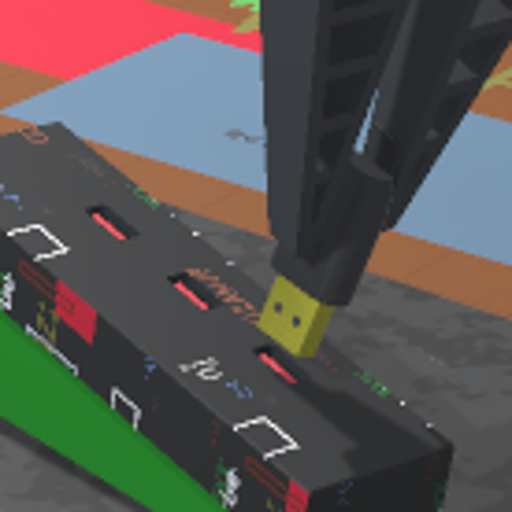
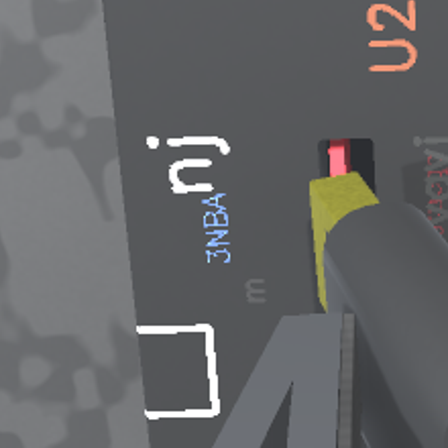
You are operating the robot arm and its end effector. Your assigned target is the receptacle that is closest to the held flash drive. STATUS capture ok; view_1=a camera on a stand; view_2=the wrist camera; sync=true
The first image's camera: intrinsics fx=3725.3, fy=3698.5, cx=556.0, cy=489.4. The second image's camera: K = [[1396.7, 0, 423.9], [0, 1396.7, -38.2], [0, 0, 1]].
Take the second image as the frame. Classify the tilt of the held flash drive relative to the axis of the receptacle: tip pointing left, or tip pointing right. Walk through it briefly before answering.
Tip at (337, 236)
20 mm back along its center line: (412, 351)
If it were straight, that would be at (328, 368)
The difference has a component of 83.4 px right
At about 13.24 px/mm, that's 83.4 / 13.24 = 6.3 mm
Its tail end leans asin(6.3 / 20) = 18° that way, so its tip points left
Answer: Left

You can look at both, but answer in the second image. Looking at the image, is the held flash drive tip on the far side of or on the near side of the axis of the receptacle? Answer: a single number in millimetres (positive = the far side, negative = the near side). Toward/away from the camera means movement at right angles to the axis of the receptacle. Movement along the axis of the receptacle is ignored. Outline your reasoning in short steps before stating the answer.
The second image: tip at (337, 236), receptacle at (348, 200)
The first image: tip at (284, 342), receptacle at (281, 363)
Let g be the gap along the axis, d the offset away from the second image's camera, and s the offset to the right in the second image
s ≈ -0.7 mm
In the second image it looks 3.2 mm out along the axis: 0.47 g + 0.88 d + 0.01 s = 3.2
In the first image it looks 3.8 mm out along the axis: 0.84 g - 0.44 d + 0.32 s = 3.8
Solving: g = 5.2 mm, d = 0.8 mm
Answer: 0.8

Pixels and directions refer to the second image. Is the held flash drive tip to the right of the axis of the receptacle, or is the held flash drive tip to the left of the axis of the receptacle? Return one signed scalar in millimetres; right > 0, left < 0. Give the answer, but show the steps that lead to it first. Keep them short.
Tip at (337, 236), receptacle at (348, 200)
Gap along the axis ≈ 5.3 mm
Pushed straight in, it lands at (340, 207)
Its miss has a component of 7.9 px left
Scale that way ≈ 10.84 px/mm
Offset = 7.9 / 10.84 = 0.7 mm
Answer: -0.7

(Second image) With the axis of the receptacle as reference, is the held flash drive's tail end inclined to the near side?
Yes

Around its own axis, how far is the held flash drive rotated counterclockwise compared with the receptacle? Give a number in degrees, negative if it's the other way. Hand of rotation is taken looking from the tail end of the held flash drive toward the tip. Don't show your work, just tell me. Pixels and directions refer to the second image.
1

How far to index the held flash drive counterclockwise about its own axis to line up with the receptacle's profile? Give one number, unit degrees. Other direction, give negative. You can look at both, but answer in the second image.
-1
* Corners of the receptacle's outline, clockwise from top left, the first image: (250, 349), (272, 342), (313, 377), (291, 383)
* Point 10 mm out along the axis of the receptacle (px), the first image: (289, 318)
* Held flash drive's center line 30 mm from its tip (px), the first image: (345, 197)
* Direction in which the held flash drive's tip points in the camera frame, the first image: [-0.39, 0.86, 0.32]
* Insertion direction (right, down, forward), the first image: [-0.18, 0.81, 0.56]
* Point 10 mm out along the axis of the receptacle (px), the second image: (345, 256)
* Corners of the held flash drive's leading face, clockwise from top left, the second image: (308, 180), (357, 169), (366, 290), (318, 301)
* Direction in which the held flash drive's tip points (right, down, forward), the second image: [-0.34, -0.26, 0.90]
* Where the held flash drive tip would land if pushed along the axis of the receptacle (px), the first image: (280, 366)

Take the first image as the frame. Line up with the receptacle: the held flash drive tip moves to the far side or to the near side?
Far side

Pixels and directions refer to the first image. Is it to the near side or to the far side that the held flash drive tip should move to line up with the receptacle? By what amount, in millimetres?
Far side, 1.1 mm
